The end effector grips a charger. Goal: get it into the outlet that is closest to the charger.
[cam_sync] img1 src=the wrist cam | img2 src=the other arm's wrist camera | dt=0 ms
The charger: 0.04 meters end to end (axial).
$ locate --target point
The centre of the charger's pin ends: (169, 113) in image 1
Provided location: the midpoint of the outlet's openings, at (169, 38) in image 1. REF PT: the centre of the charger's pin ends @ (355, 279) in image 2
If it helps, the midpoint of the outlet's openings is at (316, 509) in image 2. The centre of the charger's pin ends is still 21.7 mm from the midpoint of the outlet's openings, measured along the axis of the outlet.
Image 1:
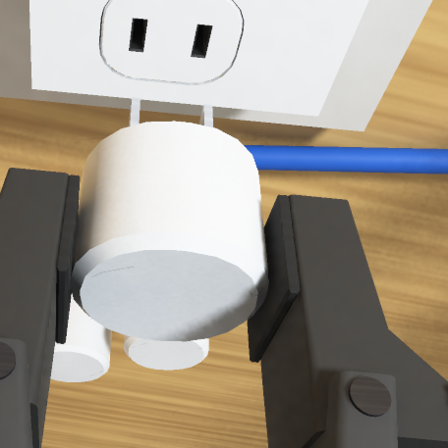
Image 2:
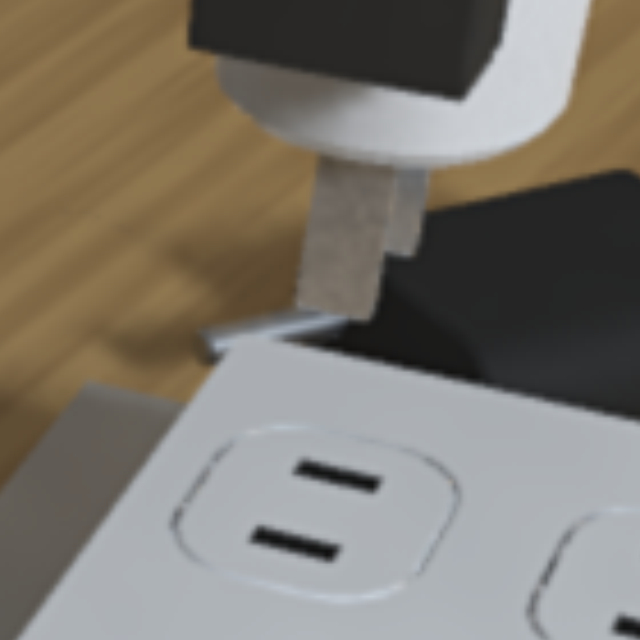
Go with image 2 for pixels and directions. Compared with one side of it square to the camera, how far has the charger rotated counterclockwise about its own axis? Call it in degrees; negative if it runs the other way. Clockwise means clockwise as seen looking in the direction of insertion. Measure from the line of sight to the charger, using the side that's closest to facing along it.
-12.2
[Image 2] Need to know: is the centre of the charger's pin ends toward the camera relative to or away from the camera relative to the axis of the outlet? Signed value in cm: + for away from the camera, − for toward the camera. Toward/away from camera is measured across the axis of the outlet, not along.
-0.02
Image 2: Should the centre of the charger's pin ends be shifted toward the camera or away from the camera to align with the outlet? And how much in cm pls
0.02 cm away
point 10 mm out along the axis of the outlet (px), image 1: (169, 70)
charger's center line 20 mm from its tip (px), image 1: (168, 197)
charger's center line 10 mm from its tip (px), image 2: (376, 162)
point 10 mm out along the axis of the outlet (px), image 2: (334, 406)
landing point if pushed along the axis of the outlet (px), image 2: (315, 510)
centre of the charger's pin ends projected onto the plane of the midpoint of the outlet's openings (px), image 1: (170, 38)
